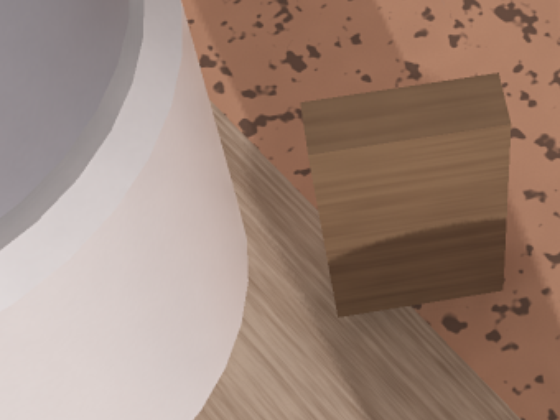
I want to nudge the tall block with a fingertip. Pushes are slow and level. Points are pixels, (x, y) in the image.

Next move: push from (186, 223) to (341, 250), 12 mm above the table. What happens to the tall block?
It slides along with almost no turn.
